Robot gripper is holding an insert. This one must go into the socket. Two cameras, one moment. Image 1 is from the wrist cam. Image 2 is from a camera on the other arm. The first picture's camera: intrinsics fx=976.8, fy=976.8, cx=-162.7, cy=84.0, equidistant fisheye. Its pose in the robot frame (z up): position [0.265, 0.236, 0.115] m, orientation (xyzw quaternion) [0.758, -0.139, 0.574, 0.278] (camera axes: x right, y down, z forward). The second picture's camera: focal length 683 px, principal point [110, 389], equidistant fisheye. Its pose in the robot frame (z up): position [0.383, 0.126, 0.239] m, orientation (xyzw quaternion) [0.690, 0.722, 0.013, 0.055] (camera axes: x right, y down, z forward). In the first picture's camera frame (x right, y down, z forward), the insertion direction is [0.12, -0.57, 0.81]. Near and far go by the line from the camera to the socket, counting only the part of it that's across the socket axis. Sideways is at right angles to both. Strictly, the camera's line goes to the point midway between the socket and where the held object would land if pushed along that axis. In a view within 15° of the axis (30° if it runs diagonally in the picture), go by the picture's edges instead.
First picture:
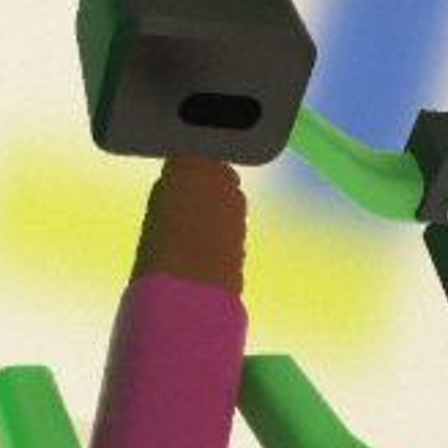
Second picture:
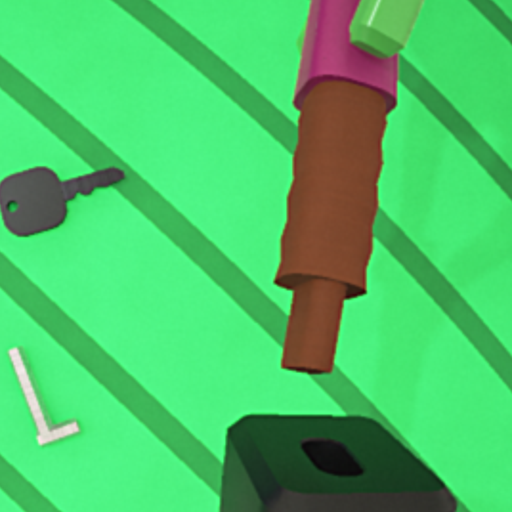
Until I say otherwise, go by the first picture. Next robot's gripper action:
Tilt the insert's rear end 9 degrees to the right and 16 degrees away from the viewer, pivoting on its tip. Shift the insert 5.7 mm to the right and 1.5 mm toward the viewer. Then guide it straight in.

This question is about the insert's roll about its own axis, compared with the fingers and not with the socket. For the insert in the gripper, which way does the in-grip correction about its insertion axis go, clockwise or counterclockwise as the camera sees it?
counterclockwise

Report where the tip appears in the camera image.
[201, 172]

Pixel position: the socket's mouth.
[220, 112]

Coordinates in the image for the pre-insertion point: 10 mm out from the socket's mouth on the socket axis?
[232, 151]

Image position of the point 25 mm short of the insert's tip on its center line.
[189, 258]

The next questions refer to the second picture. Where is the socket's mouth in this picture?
[331, 455]

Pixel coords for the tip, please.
[304, 370]

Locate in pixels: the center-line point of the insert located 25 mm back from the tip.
[331, 200]

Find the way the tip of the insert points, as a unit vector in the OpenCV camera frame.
[-0.19, 0.98, 0.00]

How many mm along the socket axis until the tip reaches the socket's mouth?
11.0 mm

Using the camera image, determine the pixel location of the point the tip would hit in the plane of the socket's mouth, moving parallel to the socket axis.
[296, 444]

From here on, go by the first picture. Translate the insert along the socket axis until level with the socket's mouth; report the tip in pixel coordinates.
[189, 129]

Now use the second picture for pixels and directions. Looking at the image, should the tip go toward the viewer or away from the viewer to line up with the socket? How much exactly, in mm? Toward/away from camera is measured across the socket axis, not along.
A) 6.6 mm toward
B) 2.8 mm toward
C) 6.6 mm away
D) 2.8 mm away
B

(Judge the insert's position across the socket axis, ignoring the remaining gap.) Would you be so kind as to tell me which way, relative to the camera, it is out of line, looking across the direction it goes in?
Away from the camera
